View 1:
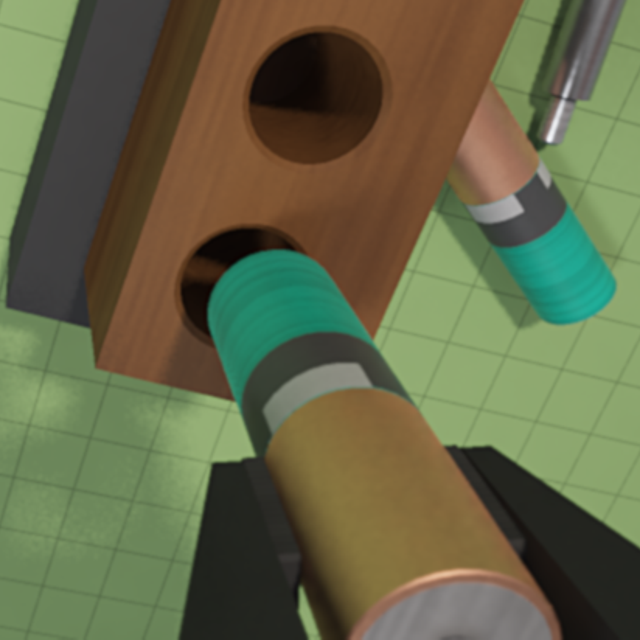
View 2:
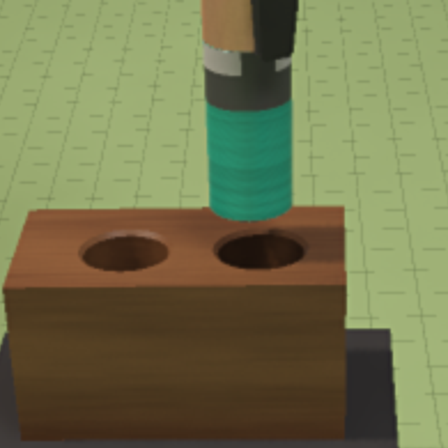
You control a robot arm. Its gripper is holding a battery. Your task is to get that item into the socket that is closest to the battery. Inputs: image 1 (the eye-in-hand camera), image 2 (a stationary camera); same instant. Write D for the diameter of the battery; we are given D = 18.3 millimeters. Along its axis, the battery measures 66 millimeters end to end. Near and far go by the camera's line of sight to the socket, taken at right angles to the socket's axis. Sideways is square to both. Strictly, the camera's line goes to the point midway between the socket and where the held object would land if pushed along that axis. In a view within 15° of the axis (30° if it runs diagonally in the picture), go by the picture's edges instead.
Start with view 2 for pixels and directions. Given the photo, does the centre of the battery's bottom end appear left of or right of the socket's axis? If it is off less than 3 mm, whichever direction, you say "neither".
neither
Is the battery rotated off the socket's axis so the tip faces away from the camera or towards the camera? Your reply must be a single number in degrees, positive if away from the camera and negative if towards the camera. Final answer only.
0
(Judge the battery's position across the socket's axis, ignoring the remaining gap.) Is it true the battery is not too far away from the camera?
No
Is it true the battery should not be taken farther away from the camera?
Yes
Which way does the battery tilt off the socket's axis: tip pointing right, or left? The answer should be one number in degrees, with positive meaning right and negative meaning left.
0
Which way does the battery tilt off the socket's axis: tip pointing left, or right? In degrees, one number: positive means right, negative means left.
0
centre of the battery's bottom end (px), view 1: (272, 309)
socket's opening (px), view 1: (244, 289)
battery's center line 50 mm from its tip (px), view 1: (389, 543)
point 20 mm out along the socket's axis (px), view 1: (274, 353)
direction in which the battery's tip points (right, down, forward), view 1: [-0.06, -0.36, 0.93]
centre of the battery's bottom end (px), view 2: (251, 205)
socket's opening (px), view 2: (260, 248)
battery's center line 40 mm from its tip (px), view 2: (246, 21)
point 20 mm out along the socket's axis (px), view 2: (258, 162)
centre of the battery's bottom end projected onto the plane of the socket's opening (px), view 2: (252, 245)
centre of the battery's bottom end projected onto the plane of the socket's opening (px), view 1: (257, 280)
